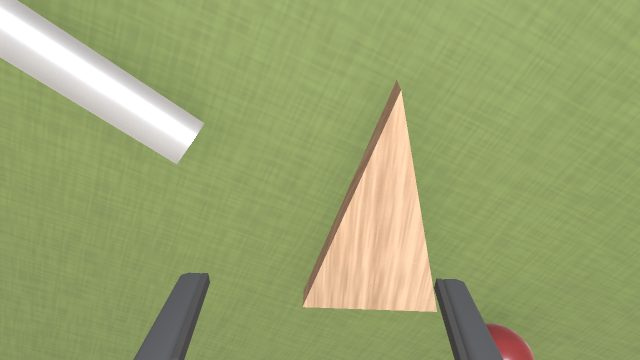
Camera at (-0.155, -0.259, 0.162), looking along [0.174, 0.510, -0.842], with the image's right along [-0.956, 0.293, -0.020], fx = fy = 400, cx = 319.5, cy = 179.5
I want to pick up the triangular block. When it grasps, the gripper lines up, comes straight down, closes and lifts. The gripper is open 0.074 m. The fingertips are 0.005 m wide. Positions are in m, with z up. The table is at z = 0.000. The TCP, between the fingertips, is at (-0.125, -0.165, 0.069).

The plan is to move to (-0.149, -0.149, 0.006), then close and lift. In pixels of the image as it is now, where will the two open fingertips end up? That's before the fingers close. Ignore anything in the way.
(302, 192) and (459, 195)

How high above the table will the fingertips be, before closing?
0.006 m

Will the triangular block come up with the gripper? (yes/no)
yes

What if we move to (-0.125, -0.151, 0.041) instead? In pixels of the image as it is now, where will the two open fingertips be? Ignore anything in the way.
(241, 251) and (424, 255)

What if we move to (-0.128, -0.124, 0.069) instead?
(261, 349) and (456, 354)
